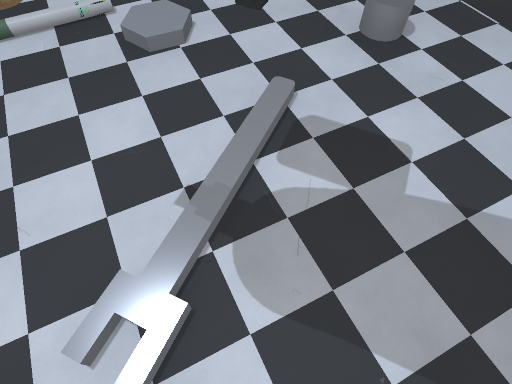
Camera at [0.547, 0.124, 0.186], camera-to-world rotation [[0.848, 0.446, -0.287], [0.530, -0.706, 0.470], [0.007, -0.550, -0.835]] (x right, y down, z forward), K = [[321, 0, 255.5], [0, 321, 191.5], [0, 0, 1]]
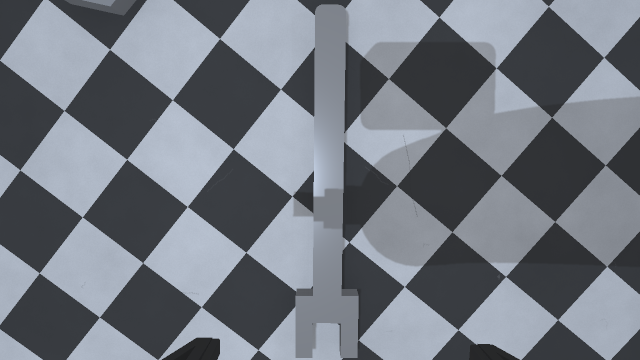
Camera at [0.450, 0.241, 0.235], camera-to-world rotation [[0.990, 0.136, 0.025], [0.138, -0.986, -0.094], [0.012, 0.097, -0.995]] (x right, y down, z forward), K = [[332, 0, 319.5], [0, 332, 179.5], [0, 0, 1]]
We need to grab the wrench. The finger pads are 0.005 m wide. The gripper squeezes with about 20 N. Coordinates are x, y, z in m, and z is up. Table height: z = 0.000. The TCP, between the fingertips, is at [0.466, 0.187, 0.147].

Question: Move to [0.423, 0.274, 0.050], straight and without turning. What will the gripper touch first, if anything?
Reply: Nothing

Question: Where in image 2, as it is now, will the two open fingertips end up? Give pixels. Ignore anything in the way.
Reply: [210, 80] and [338, 84]

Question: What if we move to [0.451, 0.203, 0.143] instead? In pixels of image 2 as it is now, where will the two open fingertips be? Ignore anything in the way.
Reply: [179, 279] and [423, 285]

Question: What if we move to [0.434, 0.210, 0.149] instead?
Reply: [109, 254] and [371, 261]
